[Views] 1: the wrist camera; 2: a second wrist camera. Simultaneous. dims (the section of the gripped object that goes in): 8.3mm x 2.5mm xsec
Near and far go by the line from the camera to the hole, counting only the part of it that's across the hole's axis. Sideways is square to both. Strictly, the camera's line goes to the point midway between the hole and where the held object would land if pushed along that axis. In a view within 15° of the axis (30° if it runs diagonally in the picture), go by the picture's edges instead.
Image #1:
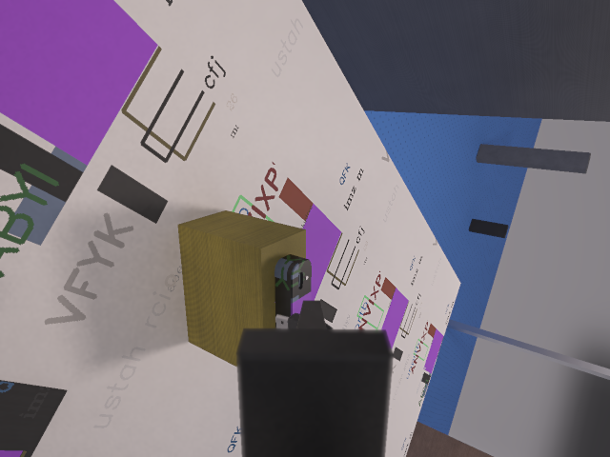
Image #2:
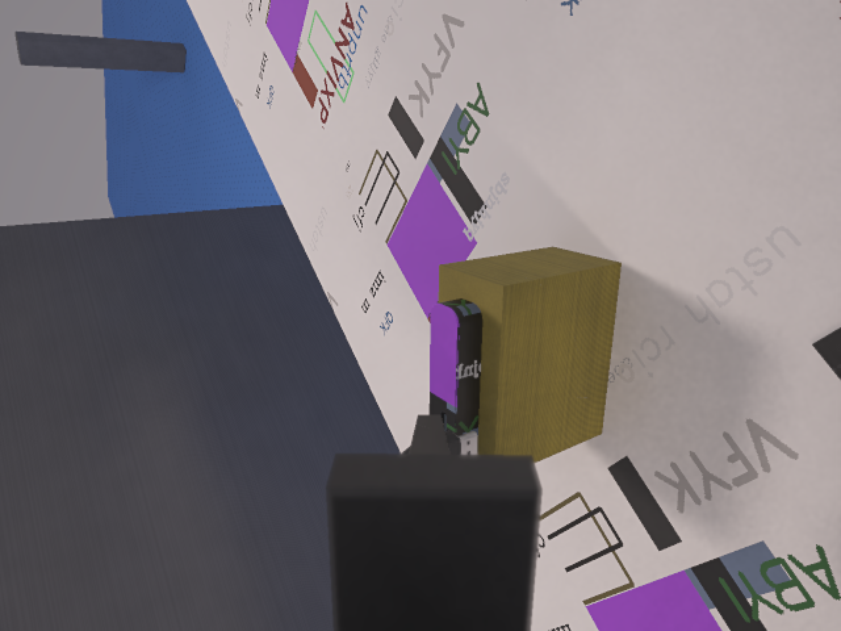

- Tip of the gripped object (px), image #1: [277, 323]
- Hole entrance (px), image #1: [300, 280]
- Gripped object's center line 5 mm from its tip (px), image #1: [287, 326]
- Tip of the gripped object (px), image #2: [475, 442]
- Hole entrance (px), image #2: [443, 423]
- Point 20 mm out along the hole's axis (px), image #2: [395, 440]
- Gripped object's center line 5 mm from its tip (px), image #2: [461, 447]
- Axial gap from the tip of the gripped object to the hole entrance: 8 mm
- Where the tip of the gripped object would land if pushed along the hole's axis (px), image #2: [494, 435]
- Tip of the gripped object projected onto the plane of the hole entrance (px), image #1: [264, 317]

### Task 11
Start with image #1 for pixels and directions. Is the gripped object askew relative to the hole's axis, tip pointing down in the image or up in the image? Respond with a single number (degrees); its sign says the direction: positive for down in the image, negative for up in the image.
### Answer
+6

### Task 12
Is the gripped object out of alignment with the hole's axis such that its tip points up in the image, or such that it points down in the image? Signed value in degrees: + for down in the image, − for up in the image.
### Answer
+6

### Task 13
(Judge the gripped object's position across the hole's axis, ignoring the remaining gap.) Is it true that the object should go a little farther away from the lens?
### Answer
Yes

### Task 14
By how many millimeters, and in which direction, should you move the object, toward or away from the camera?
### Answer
17 mm away from the camera

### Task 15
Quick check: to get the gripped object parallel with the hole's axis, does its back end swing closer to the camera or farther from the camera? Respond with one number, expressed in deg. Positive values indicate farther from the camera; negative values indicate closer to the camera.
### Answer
-4

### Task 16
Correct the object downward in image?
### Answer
No

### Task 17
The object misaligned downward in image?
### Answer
Yes

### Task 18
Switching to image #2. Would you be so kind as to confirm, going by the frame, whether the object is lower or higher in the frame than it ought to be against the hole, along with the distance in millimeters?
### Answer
Lower, 9 mm
